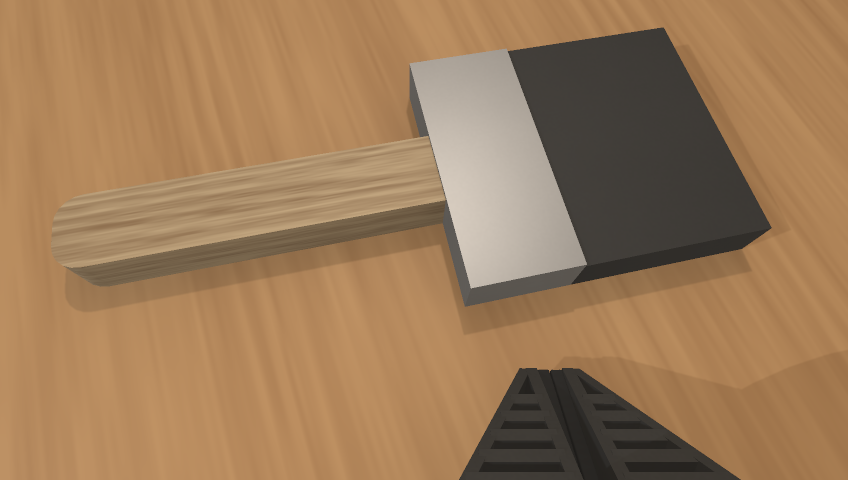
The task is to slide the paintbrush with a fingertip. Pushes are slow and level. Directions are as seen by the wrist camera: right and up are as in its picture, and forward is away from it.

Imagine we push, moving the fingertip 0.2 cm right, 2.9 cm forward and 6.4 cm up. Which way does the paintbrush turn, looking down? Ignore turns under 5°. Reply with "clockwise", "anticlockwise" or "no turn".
anticlockwise
